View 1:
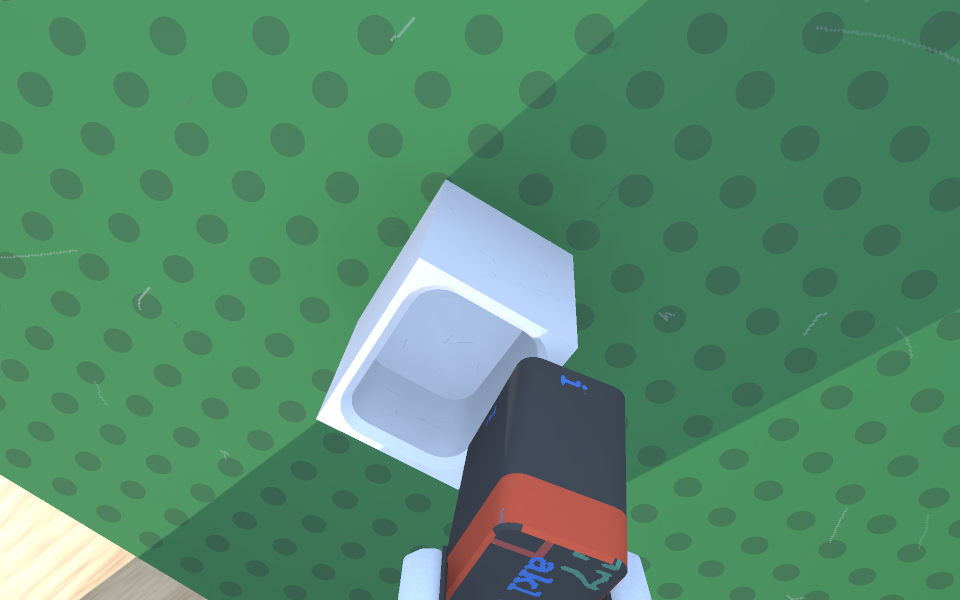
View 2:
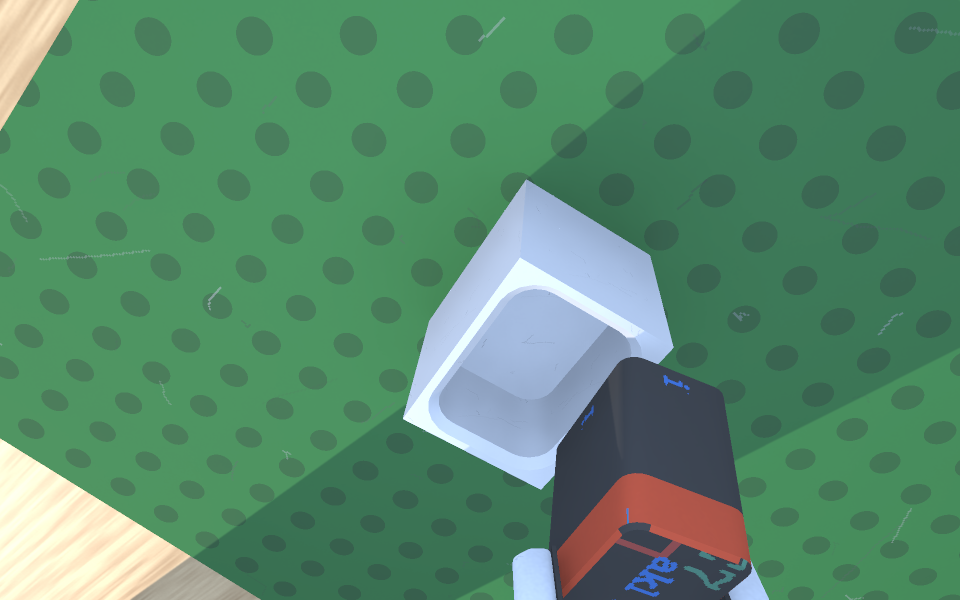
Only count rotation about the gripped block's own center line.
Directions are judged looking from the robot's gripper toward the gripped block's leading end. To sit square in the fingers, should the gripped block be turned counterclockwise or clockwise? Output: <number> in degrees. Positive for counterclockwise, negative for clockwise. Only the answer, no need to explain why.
21.4
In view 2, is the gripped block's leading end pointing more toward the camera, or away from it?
away
